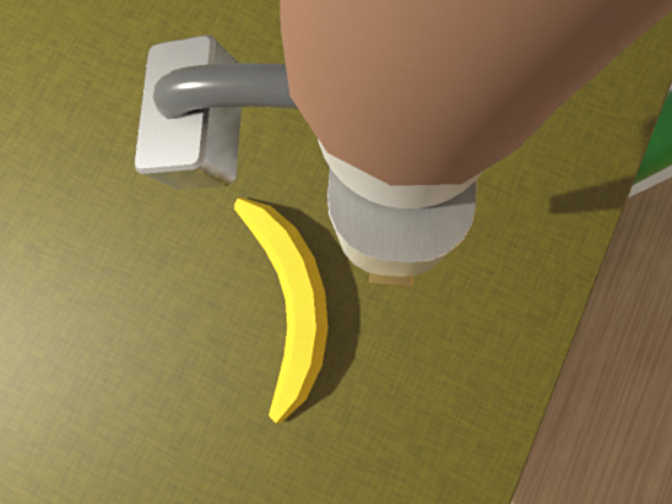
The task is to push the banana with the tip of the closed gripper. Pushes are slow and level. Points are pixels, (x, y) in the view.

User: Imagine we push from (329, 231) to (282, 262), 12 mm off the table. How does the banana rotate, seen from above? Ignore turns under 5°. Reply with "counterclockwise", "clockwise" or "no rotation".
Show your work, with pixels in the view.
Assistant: In the view, it goes mostly left.
The center of mass is at (293, 298).
The push's line passes above the center of mass.
Pushing left, above the center of mass, turns it counterclockwise.
Answer: counterclockwise
